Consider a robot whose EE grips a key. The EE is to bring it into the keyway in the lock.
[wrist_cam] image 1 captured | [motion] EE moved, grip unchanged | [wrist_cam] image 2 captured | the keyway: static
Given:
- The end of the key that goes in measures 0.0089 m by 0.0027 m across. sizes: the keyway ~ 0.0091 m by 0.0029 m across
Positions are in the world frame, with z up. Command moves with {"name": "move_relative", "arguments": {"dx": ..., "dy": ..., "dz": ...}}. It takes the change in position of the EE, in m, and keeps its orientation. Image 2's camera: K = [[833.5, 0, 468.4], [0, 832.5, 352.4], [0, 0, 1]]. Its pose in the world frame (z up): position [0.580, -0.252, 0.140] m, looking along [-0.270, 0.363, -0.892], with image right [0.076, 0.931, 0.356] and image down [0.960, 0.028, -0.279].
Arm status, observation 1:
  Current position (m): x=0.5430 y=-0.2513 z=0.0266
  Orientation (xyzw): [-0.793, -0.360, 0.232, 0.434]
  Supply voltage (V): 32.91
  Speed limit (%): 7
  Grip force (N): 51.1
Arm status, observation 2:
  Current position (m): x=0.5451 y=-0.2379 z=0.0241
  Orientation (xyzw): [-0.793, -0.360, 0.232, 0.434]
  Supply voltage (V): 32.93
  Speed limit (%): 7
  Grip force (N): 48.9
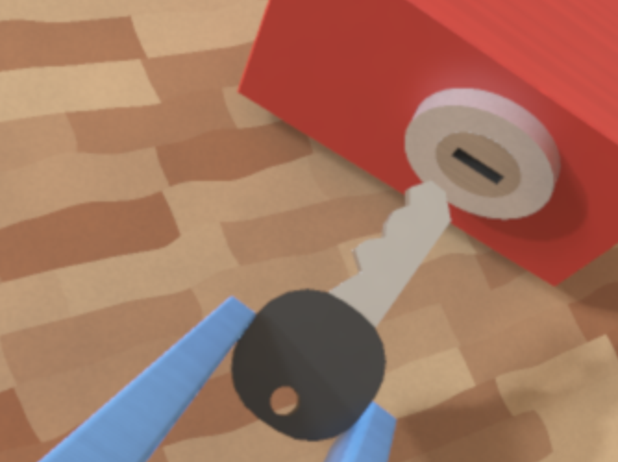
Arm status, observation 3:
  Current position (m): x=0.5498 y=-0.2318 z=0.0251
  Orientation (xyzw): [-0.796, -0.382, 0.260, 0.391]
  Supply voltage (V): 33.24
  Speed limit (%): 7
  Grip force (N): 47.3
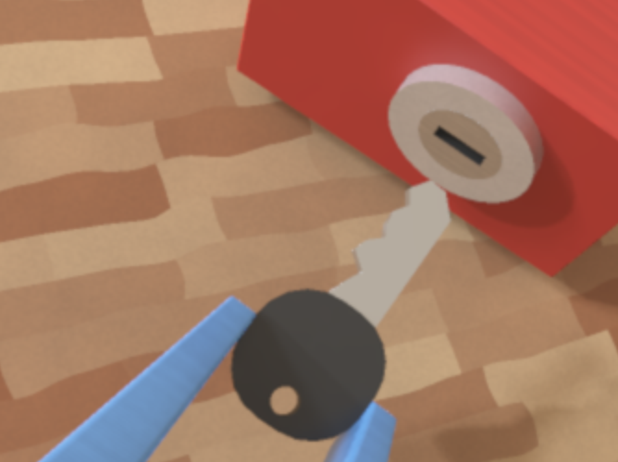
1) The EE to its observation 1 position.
{"name": "move_relative", "arguments": {"dx": -0.0068, "dy": -0.0195, "dz": 0.0015}}
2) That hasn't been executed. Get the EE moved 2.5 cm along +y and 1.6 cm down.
{"name": "move_relative", "arguments": {"dx": 0.0000, "dy": 0.0250, "dz": -0.0160}}
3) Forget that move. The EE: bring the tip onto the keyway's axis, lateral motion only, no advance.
{"name": "move_relative", "arguments": {"dx": 0.0000, "dy": 0.0000, "dz": -0.0060}}
